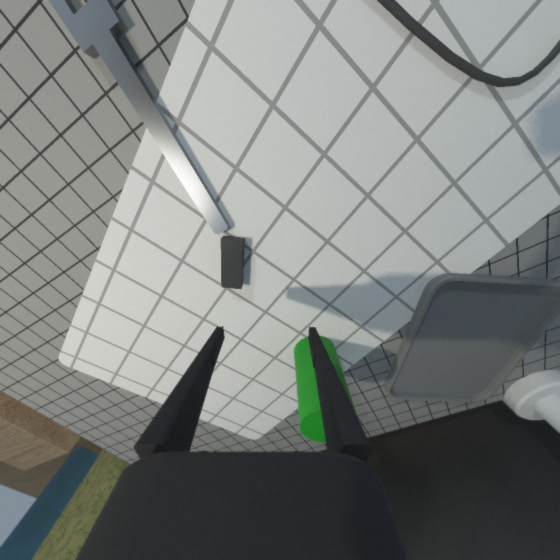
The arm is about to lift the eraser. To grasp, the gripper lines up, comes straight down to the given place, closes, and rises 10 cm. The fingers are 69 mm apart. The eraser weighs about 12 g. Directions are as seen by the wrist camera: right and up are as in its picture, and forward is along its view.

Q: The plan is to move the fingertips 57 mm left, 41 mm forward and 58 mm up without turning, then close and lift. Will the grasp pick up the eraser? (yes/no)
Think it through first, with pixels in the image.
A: Open fingertips: (179, 264) and (247, 264)
Their height above the table: 16 mm
Way in: clear.
Between the pads: nothing. They close 4 mm short of it.
Answer: no

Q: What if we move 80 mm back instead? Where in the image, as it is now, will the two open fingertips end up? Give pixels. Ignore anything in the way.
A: (173, 378) and (334, 379)

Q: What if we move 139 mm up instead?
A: (224, 161) and (308, 162)

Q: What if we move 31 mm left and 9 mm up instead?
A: (185, 320) and (270, 321)

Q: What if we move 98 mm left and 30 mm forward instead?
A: (130, 323) and (202, 324)

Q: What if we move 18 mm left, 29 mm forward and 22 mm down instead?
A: (213, 346) and (285, 347)

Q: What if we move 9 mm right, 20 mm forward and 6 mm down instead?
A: (239, 332) and (315, 333)

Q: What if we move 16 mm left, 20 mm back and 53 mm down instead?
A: (194, 412) and (290, 412)

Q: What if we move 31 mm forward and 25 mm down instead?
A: (232, 349) and (304, 349)
